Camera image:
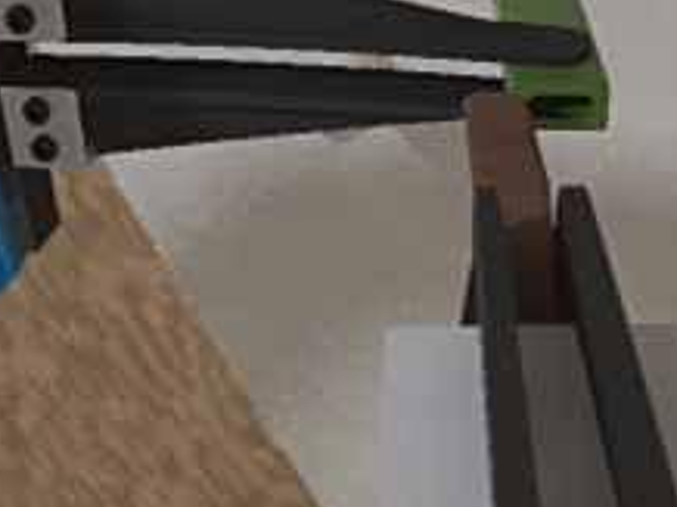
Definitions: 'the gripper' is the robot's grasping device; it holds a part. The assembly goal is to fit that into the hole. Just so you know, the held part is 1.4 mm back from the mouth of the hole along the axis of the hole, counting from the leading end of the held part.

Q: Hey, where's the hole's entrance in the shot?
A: [560, 107]

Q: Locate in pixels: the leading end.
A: [493, 96]

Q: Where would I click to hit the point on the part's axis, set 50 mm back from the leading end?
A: [519, 230]

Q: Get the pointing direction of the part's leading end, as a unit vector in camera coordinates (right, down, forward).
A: [-0.06, -0.51, 0.86]

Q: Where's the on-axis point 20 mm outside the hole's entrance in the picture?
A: [575, 167]

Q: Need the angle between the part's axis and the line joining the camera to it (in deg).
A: 19°

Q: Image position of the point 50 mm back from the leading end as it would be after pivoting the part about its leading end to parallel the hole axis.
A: [517, 275]

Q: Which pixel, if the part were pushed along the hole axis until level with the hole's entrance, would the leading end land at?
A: [493, 93]

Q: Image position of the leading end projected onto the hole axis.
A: [561, 111]

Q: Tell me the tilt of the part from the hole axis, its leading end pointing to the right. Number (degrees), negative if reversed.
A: -2

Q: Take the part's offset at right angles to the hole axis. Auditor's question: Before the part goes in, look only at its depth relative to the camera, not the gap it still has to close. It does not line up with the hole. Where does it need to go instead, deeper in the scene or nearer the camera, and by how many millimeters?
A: Deeper in the scene, 4.6 mm

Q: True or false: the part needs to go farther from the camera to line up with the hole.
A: True

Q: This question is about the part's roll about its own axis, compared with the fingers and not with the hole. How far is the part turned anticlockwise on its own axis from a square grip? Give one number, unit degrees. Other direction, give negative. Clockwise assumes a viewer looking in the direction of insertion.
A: 0

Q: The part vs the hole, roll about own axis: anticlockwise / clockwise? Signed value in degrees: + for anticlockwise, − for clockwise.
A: 0

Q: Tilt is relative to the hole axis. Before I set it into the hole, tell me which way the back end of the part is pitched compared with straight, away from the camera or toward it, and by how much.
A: Toward the camera by 7°
